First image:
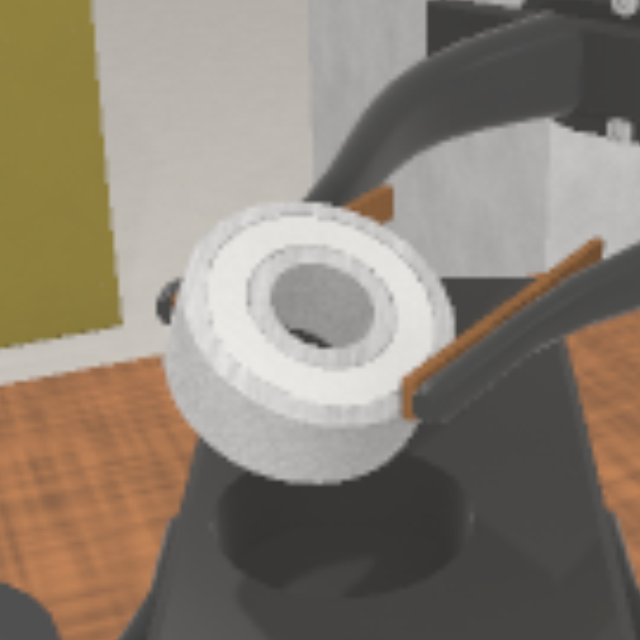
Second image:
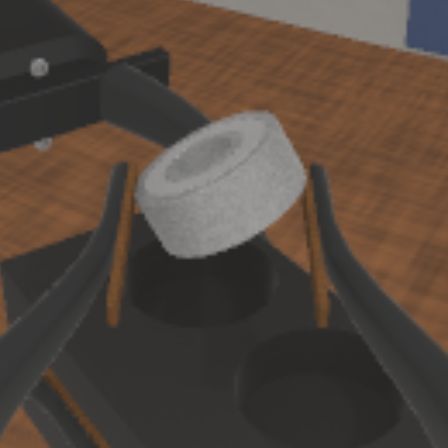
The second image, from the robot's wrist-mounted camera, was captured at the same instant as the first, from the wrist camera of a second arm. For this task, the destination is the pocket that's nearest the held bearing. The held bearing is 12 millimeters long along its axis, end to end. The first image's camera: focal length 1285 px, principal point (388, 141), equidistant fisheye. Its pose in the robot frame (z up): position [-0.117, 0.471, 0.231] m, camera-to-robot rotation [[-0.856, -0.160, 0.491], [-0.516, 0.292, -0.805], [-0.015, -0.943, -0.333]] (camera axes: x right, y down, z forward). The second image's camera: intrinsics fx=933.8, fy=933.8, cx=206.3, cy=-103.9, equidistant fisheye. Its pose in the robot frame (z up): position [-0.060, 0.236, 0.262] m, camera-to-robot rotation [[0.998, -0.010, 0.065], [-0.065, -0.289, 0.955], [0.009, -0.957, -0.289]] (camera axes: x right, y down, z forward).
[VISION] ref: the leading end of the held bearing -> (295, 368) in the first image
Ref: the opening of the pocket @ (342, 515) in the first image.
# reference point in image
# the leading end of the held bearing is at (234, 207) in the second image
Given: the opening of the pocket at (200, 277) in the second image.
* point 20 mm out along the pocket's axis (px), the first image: (336, 363)
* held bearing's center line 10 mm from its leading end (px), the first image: (318, 314)
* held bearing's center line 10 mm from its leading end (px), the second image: (208, 163)
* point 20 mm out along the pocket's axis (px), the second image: (199, 192)
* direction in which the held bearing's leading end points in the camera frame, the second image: [0.47, 0.88, 0.11]
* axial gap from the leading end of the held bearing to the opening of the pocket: 17.0 mm
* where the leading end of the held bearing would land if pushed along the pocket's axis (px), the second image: (232, 279)
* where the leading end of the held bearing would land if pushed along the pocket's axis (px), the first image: (302, 494)

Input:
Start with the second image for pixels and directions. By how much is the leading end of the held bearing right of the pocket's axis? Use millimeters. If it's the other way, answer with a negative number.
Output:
6.2

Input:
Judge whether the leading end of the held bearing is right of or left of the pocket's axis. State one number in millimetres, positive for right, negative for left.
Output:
6.2

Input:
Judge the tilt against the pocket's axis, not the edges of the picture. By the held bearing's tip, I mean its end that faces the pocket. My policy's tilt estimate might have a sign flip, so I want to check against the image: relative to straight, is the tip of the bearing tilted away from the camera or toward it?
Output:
The tip is tilted toward the camera.

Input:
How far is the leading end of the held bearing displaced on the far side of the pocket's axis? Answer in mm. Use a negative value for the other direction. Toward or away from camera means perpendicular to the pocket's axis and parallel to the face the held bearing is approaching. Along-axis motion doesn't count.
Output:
-0.6

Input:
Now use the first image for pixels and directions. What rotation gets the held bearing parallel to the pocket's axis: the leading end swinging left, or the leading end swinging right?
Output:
right

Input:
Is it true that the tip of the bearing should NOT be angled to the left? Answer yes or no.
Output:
yes
